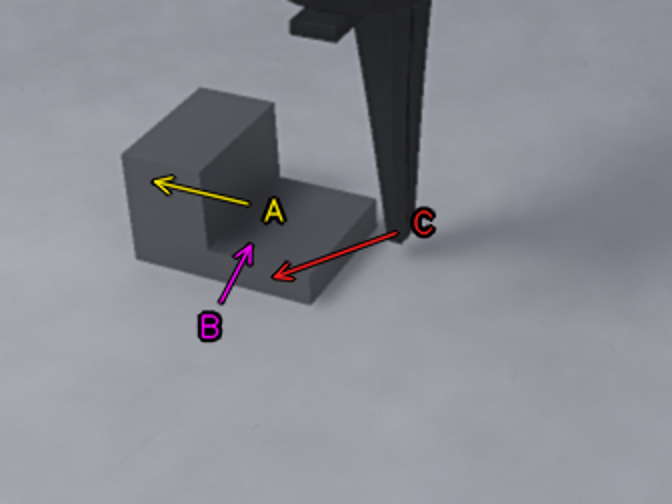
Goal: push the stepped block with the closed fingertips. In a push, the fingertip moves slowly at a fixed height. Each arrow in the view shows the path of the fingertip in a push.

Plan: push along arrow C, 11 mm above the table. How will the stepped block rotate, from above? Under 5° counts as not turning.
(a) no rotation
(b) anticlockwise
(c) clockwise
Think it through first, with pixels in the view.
The push goes from [396, 233] to [274, 276].
In the view, it goes mostly left.
The center of mass is at [228, 195]. Projected to the push's height, it's at [230, 215].
The push's line passes below the center of mass.
Pushing left, below the center of mass, turns it clockwise.
Answer: c
